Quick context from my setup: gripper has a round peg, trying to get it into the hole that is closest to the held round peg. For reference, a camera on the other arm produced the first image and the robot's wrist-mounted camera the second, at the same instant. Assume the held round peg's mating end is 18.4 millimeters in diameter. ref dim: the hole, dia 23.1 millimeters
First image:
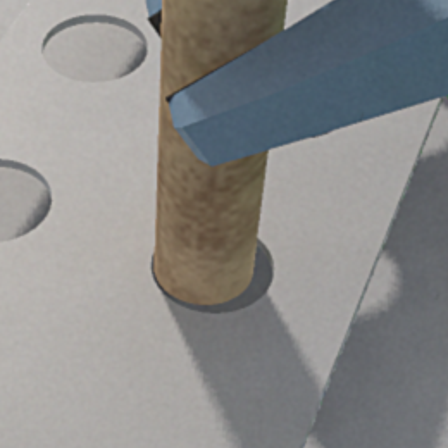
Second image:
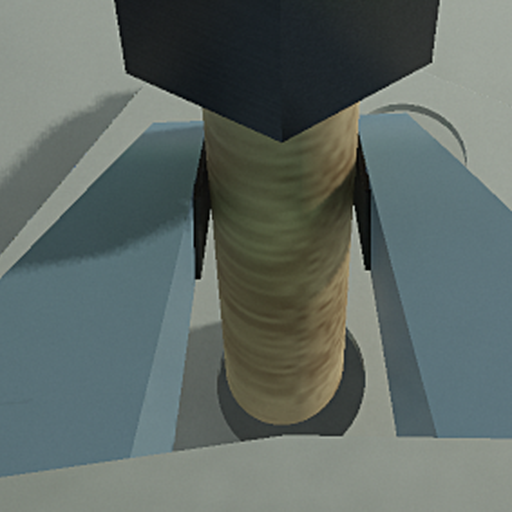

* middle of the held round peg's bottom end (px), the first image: [203, 267]
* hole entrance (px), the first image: [212, 266]
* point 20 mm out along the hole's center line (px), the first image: [219, 187]
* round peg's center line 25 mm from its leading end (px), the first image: [211, 165]
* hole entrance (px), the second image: [291, 376]
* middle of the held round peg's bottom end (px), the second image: [284, 360]
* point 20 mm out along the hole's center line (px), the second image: [291, 311]
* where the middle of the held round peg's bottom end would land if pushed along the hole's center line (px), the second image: [284, 364]
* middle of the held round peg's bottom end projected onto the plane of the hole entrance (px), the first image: [203, 271]
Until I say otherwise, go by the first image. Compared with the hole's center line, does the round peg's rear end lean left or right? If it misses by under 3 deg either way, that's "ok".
ok
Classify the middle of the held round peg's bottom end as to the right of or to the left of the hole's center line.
left
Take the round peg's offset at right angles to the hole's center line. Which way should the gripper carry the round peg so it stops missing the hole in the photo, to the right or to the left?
It should carry it to the right.
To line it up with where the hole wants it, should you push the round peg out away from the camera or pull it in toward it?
Push out
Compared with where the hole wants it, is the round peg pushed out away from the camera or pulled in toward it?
Pulled in
